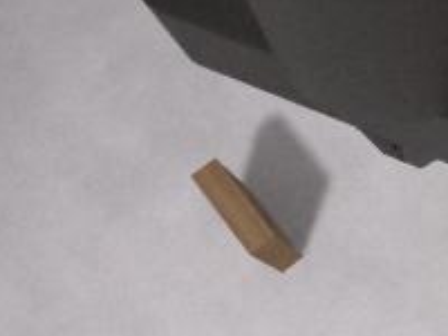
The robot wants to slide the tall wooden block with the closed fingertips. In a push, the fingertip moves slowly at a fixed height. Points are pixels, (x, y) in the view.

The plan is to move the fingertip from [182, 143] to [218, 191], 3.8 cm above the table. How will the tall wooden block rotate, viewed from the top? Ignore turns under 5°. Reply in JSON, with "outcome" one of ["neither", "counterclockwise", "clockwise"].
{"outcome": "neither"}
